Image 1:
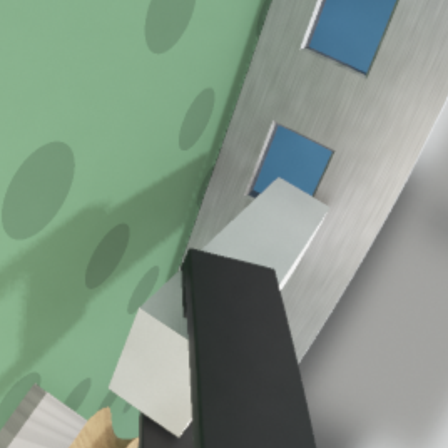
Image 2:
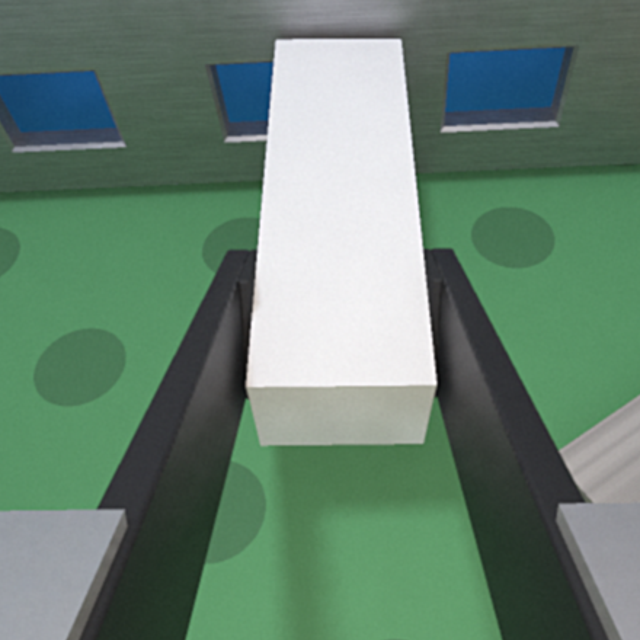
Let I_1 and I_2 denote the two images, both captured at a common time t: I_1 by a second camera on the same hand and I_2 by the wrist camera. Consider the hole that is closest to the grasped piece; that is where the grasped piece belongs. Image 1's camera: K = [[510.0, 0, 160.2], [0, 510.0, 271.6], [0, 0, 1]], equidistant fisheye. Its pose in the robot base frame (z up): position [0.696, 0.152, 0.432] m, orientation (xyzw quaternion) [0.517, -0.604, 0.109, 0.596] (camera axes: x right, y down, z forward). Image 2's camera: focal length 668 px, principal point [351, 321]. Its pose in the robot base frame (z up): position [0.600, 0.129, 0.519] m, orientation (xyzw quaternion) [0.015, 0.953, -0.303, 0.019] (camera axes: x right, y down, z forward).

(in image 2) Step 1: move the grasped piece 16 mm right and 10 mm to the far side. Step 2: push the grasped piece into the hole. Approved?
No. That move goes the wrong way. Roll the grasped piece 3° counterclockwise, as seen from its back end. Shift the grasped piece 16 mm left and 10 mm to the far side. Then guide it straight in.
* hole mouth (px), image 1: [287, 174]
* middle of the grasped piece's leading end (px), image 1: [287, 224]
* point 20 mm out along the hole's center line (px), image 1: [270, 190]
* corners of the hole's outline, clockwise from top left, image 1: [274, 123], [331, 152], [298, 223], [246, 195]
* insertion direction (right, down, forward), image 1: [0.50, -0.44, 0.75]
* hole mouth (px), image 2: [276, 102]
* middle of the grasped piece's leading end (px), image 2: [338, 79]
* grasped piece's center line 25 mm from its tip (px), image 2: [339, 142]
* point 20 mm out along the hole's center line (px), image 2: [272, 151]
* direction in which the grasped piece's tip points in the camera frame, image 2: [-0.02, -0.82, 0.58]
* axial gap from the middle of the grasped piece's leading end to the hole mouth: 2 mm
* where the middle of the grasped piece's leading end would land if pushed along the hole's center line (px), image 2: [338, 73]
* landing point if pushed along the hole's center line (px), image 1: [288, 222]
